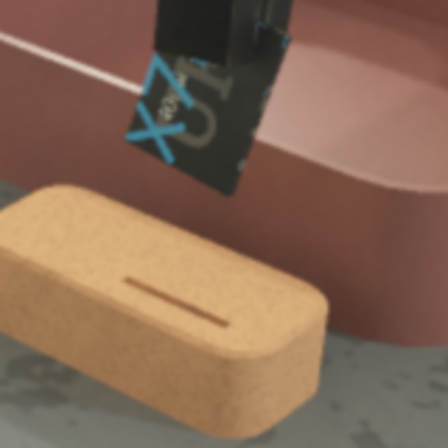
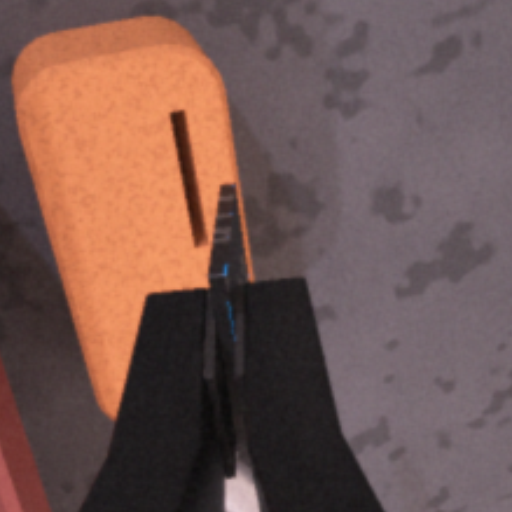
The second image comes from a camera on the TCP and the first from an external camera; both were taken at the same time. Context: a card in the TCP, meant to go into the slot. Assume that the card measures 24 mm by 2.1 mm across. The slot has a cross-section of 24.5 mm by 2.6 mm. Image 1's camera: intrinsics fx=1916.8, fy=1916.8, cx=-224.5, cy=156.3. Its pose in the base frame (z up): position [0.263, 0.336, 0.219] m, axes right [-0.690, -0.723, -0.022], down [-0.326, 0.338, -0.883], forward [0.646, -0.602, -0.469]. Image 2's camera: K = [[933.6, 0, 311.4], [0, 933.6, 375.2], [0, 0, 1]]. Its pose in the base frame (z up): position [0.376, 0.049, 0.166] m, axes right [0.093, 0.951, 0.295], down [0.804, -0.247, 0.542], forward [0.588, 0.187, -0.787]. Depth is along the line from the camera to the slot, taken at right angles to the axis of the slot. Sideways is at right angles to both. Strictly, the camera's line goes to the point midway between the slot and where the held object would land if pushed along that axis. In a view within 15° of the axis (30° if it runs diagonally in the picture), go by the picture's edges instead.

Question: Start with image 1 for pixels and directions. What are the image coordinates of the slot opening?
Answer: (174, 301)

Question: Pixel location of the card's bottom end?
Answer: (177, 168)

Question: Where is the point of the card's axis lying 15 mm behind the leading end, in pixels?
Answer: (203, 95)

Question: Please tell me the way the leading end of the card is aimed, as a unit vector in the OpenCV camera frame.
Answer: [-0.24, 0.89, 0.38]

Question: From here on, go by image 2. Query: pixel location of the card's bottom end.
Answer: (239, 264)

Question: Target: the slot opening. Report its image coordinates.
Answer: (190, 181)

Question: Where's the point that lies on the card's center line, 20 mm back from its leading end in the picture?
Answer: (235, 325)

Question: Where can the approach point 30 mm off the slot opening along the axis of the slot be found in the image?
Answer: (230, 262)

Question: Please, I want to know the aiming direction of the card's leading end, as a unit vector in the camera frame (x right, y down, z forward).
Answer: [-0.04, -0.49, 0.87]

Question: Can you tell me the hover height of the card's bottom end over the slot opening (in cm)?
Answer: 2.94

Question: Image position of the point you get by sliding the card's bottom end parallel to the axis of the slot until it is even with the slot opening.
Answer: (198, 186)

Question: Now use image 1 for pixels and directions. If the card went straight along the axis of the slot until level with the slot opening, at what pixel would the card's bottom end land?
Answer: (166, 302)

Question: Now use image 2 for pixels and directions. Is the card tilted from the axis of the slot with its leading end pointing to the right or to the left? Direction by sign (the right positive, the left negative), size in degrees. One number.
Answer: 11.7

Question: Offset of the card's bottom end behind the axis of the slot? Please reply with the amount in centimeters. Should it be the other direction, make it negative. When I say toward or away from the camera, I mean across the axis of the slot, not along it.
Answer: 0.14

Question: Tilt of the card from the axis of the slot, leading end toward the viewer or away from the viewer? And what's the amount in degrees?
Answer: 10.6 deg away

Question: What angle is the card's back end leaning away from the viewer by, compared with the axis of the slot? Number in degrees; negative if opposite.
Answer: -10.6

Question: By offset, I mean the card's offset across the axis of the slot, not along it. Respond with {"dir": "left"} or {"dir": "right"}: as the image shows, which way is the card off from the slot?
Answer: {"dir": "right"}

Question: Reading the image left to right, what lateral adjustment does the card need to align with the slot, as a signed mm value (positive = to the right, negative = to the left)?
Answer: -1.0 mm

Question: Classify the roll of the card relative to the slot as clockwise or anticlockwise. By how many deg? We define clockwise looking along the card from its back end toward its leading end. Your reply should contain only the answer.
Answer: 0.8 deg clockwise
